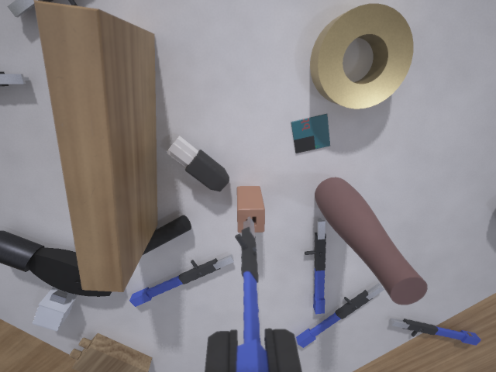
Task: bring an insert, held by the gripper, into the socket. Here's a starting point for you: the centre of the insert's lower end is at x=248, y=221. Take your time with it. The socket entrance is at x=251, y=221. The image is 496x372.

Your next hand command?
Roll the insert 28 degrees clockwise, as seen from its tail end. Shift the insert 2 mm to the right. Then slide it straight in.

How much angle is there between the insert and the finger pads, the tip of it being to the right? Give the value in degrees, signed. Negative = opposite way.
+1

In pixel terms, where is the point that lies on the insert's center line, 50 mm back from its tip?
x=250, y=287

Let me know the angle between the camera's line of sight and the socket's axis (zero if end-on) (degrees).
32 degrees

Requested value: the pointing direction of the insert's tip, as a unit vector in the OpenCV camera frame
[-0.01, -0.39, 0.92]

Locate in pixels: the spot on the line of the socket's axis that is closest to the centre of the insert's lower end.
x=251, y=221

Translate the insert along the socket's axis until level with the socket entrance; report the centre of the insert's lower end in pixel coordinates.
x=248, y=221

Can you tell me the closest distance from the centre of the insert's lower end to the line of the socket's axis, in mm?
2 mm
